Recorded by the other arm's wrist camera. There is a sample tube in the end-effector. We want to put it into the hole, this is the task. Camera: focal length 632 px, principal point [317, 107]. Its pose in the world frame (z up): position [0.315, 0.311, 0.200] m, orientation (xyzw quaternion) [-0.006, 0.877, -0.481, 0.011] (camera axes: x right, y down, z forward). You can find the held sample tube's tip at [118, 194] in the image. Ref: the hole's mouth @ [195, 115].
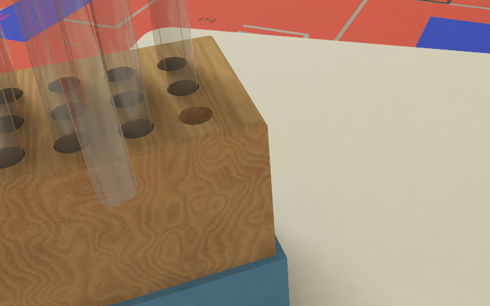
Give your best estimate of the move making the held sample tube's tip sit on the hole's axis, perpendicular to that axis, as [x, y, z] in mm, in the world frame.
[-8.7, -41.6, 0.0]

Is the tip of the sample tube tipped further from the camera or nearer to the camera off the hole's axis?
nearer

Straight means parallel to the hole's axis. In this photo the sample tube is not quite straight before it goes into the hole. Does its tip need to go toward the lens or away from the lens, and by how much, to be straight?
Away from the lens, 5°

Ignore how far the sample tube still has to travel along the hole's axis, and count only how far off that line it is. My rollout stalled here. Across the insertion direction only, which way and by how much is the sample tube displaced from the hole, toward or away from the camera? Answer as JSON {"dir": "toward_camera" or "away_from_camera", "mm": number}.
{"dir": "toward_camera", "mm": 36.6}

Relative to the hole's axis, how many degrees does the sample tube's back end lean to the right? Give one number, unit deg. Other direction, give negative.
-3

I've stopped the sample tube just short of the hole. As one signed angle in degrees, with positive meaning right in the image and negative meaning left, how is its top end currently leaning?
-3°

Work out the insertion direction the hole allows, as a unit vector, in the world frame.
[0.00, 0.00, -1.00]

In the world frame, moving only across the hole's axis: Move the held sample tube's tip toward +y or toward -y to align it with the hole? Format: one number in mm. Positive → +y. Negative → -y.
-41.6

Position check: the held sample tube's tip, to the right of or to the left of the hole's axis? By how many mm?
left, 21.5 mm

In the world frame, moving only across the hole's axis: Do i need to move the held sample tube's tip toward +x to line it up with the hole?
no
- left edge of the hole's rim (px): [178, 118]
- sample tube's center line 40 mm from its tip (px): [66, 24]
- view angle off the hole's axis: 58°
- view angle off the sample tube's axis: 57°
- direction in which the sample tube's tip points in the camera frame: [0.09, 0.87, 0.48]

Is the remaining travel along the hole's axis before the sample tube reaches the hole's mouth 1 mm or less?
no
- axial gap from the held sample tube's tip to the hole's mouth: 6.4 mm
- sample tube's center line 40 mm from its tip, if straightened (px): [79, 29]
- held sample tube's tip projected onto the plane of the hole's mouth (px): [123, 216]
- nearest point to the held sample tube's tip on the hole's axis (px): [193, 95]
